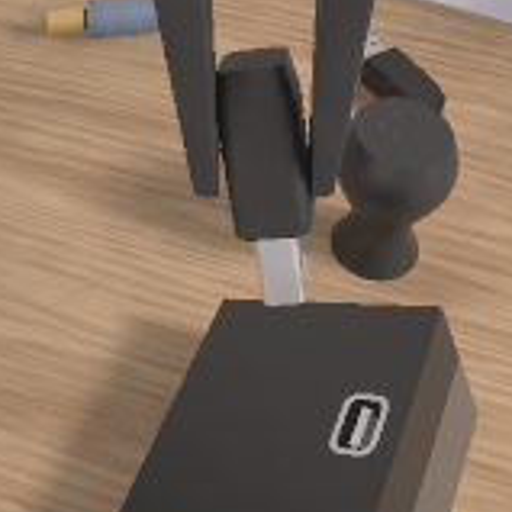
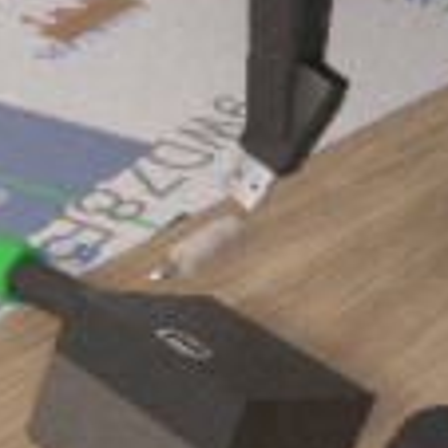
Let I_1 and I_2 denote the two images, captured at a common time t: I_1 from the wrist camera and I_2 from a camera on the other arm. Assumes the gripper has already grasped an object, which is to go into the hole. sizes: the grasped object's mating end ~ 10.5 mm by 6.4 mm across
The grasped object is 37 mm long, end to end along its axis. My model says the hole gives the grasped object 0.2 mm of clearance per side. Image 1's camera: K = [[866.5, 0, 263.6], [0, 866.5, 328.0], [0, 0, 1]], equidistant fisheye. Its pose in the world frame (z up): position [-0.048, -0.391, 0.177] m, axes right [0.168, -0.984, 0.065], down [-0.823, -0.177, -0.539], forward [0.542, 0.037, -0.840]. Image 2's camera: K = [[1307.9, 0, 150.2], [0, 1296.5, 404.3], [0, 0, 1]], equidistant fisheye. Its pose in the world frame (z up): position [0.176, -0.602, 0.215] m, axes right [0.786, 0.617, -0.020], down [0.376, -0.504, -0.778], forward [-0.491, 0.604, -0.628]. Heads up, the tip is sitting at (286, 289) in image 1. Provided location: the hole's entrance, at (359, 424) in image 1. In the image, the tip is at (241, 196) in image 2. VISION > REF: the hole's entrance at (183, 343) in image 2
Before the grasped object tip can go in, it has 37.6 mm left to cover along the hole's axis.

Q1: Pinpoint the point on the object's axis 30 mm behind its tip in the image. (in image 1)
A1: (259, 103)
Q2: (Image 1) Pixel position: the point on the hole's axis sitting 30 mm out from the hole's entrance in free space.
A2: (306, 321)
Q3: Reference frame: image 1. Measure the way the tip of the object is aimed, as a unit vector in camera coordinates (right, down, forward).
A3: [0.13, 0.85, 0.52]
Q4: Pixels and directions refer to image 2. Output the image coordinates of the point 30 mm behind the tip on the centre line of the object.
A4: (308, 93)
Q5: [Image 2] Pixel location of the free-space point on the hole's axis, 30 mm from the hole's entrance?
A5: (227, 226)
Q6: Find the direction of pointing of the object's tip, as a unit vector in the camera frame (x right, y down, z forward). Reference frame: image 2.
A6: [-0.45, 0.67, 0.59]
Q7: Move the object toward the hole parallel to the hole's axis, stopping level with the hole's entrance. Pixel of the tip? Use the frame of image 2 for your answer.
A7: (186, 343)
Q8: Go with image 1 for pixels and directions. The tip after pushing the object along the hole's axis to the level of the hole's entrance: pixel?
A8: (356, 422)
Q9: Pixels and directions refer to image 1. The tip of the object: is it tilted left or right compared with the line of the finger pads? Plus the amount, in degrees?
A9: Right, 7.7°
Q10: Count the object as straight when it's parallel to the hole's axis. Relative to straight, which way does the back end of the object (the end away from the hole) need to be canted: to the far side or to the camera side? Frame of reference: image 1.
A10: Camera side
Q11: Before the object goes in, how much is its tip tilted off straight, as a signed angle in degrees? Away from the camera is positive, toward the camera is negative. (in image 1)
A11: -11.5°
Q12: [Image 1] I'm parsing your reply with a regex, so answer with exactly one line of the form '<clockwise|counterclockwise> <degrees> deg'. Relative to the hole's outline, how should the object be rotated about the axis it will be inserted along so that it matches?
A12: clockwise 20.4 deg
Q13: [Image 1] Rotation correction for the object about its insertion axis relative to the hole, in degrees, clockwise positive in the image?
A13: +20.4
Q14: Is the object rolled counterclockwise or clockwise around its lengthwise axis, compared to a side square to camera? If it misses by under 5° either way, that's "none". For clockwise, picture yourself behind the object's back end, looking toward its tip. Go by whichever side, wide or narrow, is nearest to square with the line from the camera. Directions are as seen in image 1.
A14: Clockwise
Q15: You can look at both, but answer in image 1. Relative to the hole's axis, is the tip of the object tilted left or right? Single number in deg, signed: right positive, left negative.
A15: -17.3
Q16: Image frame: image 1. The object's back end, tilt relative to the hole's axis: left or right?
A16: Right
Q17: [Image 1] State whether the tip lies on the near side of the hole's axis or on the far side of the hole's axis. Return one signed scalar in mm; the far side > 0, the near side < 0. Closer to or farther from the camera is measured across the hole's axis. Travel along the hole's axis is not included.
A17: 1
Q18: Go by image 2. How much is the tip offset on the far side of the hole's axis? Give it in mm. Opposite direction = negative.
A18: 0
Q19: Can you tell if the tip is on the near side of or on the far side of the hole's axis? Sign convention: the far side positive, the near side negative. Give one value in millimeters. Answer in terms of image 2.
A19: 0
